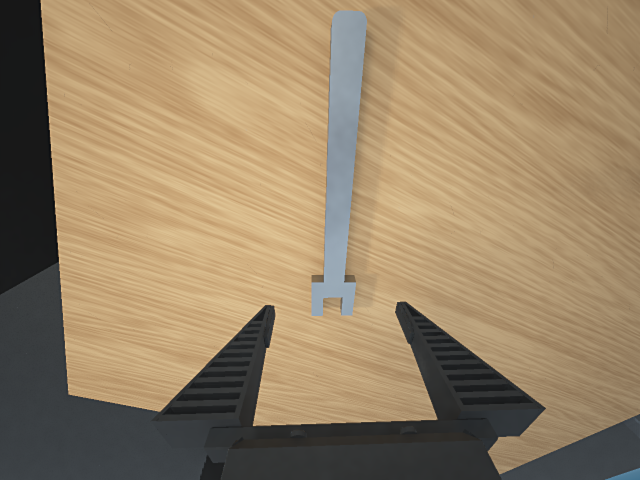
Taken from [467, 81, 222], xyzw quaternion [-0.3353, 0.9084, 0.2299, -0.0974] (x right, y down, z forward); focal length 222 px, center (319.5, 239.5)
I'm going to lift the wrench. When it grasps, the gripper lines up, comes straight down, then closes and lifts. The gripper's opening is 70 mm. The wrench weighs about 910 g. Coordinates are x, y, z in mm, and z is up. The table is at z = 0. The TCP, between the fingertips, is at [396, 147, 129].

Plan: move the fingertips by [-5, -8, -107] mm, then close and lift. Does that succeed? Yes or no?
No

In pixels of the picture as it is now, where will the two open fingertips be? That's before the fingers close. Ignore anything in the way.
[300, 226] and [370, 224]

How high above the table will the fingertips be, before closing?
22 mm
